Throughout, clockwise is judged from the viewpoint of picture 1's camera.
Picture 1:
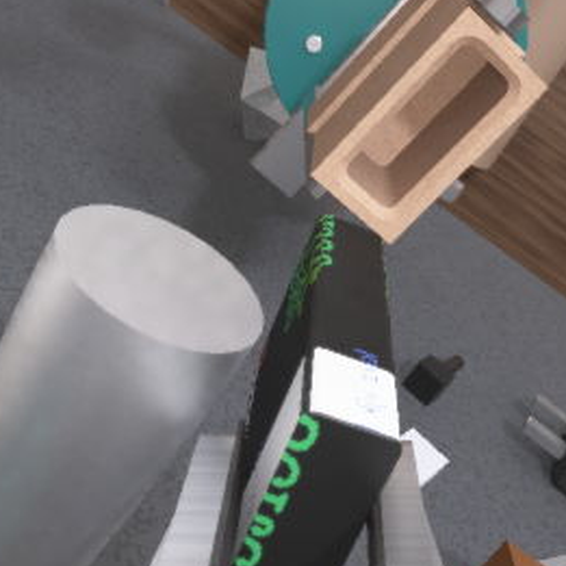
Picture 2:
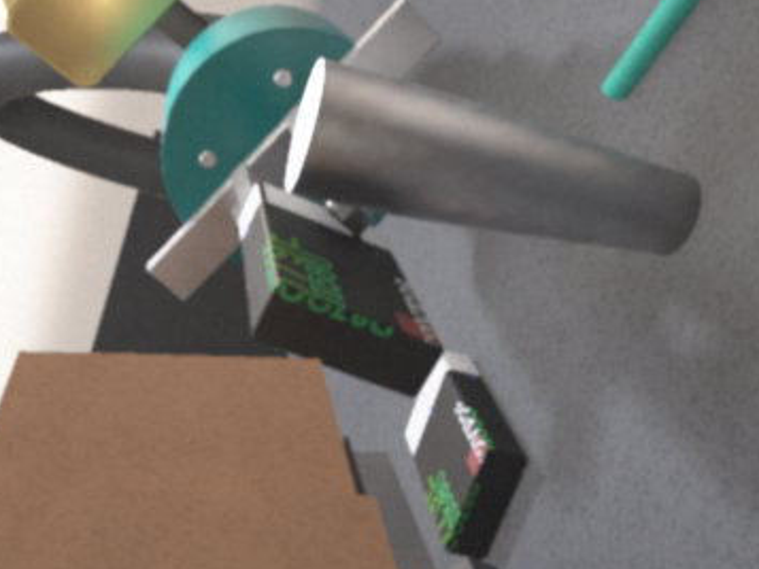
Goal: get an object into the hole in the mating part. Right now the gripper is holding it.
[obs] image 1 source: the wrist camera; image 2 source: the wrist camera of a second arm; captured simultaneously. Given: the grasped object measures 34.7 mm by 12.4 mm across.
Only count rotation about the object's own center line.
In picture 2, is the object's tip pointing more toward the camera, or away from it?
Toward
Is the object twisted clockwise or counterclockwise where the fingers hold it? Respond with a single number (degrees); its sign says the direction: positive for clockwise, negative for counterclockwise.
+20
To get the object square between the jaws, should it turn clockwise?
No
